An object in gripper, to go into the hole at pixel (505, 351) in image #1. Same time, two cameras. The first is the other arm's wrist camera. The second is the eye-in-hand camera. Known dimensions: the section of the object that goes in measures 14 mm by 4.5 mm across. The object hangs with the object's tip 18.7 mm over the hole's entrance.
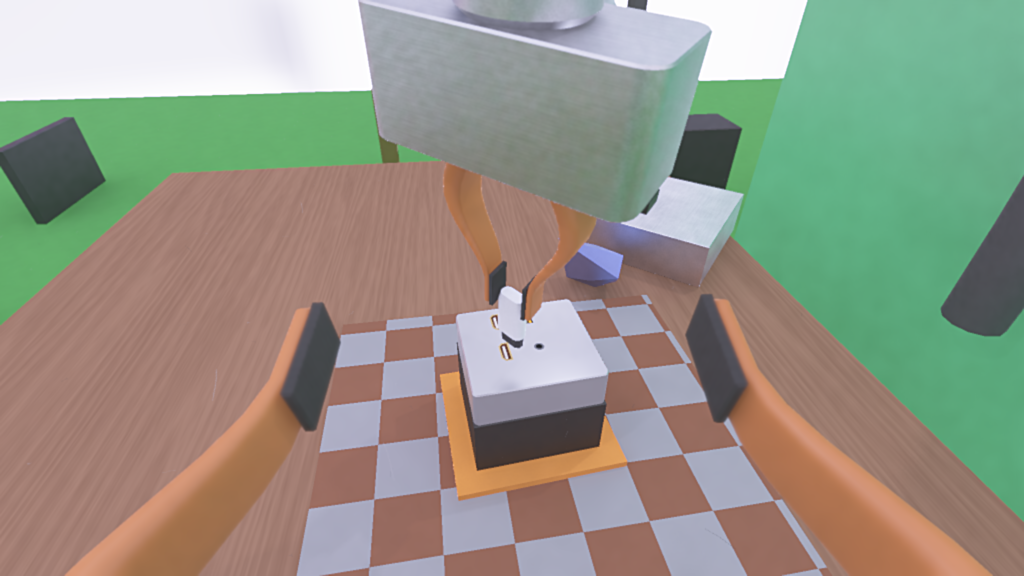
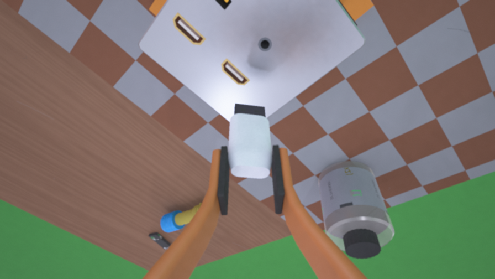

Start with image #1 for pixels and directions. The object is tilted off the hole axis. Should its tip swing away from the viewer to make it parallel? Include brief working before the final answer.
If it were straight, the object would be seen about 48° from end-on
It's seen about 40° from end-on
Its rear end leans 48 - 40 = 8° toward the viewer, so its tip points away from the viewer
Answer: No

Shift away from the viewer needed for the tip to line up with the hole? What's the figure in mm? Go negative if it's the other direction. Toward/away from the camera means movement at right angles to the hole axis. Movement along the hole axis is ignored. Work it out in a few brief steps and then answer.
Image #1: tip at [511, 341], hole at [505, 351]
Image #2: tip at [249, 108], hole at [234, 73]
Let g be the gap along the axis, d the offset away from image #1's camera, and s the offset to the right in image #1
s ≈ 3.4 mm
In image #1 it looks 5.7 mm out along the axis: 0.73 g + 0.68 d - 0.01 s = 5.7
In image #2 it looks 12.9 mm out along the axis: 0.46 g - 0.56 d - 0.69 s = 12.9
Solving: g = 18.8 mm, d = -11.8 mm
Answer: 11.8

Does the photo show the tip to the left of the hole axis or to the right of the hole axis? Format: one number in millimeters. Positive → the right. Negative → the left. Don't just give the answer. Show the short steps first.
Tip at [511, 341], hole at [505, 351]
Gap along the axis ≈ 18.7 mm
Pushed straight in, it lands at [510, 365]
Its miss has a component of 5.7 px to the right
Scale that way ≈ 1.67 px/mm
Offset = 5.7 / 1.67 = 3.4 mm
Answer: 3.4

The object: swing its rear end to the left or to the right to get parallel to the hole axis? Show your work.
Tip at [511, 341]
30 mm back along its center line: [512, 304]
If it were straight, that would be at [511, 298]
The difference has a component of 1.6 px to the right
At about 1.9 px/mm, that's 1.6 / 1.9 = 0.8 mm
Its rear end leans asin(0.8 / 30) = 2° that way, so its tip points to the left
Answer: Left

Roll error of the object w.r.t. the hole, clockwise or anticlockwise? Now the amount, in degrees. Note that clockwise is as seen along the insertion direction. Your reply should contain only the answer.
Anticlockwise, 35 degrees

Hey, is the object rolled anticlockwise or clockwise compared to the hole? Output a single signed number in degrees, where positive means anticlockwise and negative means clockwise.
35
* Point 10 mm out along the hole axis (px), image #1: [505, 339]
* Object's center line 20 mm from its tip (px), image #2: [249, 139]
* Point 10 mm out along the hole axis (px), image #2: [231, 83]
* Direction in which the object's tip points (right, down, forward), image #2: [-0.02, -0.72, 0.69]
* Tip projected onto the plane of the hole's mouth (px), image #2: [252, 88]

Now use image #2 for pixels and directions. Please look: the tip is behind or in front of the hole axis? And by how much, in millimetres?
Behind, 5.8 mm

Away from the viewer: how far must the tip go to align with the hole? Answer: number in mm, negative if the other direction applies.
-5.8
